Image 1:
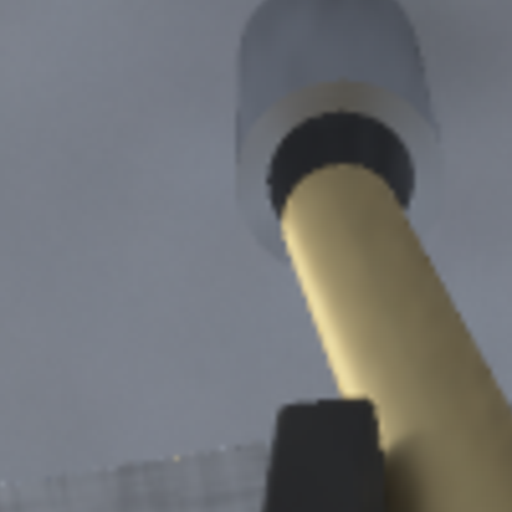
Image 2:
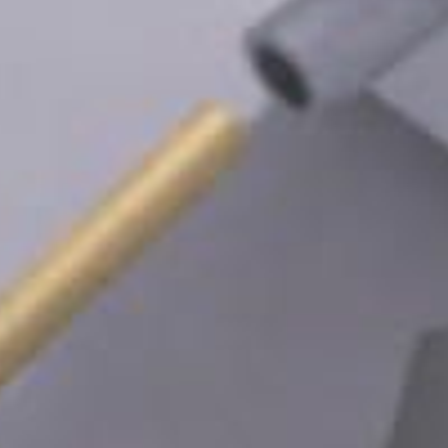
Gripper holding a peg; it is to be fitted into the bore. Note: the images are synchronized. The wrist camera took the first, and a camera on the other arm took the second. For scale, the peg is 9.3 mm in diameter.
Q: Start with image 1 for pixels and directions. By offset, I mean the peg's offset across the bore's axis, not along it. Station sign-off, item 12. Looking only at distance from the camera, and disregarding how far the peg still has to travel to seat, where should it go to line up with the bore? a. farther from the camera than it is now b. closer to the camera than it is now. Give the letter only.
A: a

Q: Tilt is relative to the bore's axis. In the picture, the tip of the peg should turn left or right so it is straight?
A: right

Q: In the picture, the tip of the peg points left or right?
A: left

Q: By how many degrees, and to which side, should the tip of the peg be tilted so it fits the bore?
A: 6.1° to the right

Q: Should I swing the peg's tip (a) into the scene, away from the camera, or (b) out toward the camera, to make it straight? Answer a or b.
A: b

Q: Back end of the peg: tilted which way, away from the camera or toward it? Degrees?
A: Toward the camera, 3.4°

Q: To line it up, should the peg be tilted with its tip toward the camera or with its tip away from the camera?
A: Tilt it 3.4° with its tip toward the camera.
